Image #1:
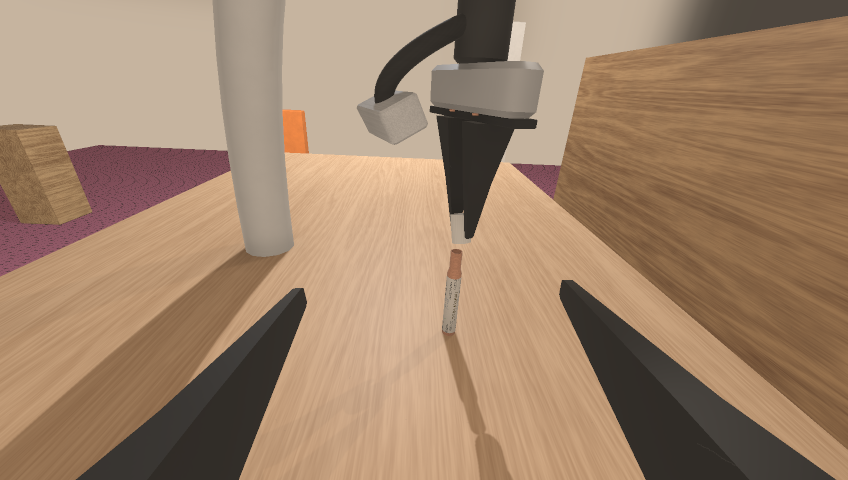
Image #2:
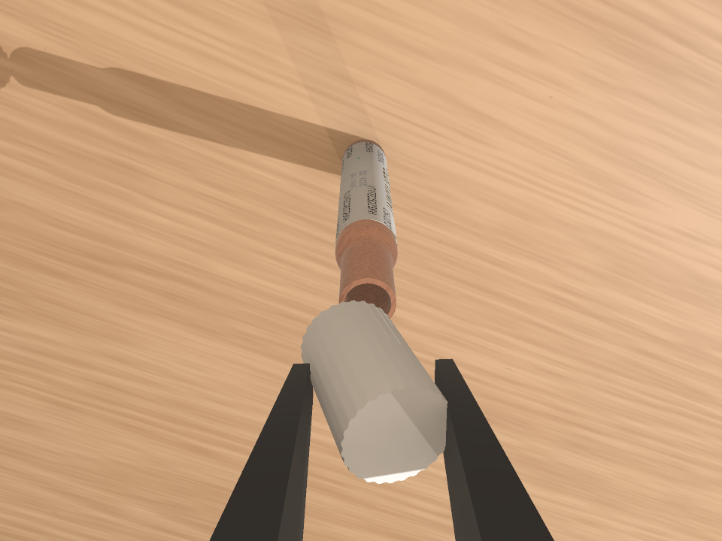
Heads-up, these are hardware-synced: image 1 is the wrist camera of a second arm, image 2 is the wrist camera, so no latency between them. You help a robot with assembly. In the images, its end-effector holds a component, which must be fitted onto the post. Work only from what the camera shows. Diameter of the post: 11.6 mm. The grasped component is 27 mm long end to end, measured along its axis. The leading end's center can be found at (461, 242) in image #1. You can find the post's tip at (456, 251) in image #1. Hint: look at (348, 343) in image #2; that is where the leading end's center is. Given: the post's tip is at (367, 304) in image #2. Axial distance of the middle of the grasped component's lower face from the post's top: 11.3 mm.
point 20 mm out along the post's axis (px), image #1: (458, 232)
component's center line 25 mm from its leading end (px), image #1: (459, 216)
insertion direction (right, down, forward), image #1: [-0.05, 0.90, 0.43]
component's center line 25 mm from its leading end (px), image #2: (393, 428)
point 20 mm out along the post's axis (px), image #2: (368, 361)
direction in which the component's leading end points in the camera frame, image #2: [-0.29, -0.43, 0.86]
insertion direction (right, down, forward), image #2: [0.00, -0.45, 0.89]
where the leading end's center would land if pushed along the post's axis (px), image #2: (348, 312)
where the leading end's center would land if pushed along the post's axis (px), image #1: (460, 252)

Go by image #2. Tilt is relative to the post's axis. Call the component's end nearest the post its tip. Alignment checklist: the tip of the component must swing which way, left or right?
right

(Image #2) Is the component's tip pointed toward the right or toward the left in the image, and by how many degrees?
Toward the left, 17.2°

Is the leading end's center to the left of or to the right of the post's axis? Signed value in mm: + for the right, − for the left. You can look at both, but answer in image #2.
-3.8

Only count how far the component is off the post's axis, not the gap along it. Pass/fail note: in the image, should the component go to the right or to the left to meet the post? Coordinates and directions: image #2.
To the right

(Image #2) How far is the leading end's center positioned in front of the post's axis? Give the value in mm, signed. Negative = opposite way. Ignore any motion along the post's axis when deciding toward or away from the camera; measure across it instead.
-1.9

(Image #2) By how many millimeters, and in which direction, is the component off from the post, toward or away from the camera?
1.9 mm away from the camera

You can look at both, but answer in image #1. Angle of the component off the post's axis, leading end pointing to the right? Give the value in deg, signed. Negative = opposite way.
+9.3

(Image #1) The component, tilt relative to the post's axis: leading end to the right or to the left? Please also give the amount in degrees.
right, 9.3°
